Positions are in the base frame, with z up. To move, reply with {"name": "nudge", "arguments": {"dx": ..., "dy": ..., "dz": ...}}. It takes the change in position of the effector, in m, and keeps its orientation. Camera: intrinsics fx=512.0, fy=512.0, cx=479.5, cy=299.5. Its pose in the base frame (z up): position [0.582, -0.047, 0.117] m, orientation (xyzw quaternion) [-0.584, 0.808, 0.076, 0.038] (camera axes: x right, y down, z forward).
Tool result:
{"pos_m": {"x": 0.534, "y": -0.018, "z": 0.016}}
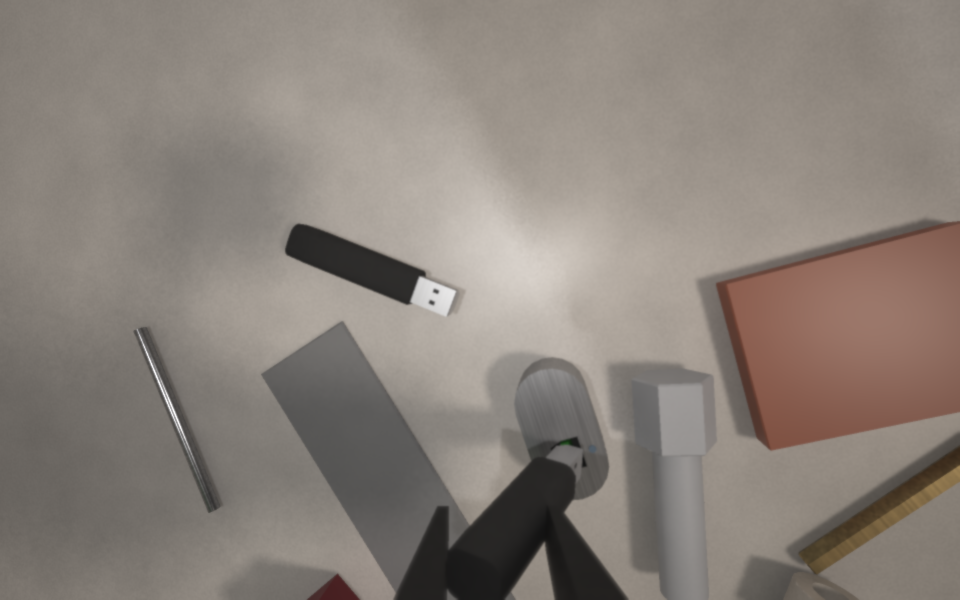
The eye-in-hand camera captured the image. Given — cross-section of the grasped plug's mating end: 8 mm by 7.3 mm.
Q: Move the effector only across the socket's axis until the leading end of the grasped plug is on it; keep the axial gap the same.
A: {"name": "nudge", "arguments": {"dx": 0.000, "dy": 0.000, "dz": 0.000}}
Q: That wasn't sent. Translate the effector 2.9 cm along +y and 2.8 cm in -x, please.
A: {"name": "nudge", "arguments": {"dx": -0.028, "dy": 0.029, "dz": 0.000}}
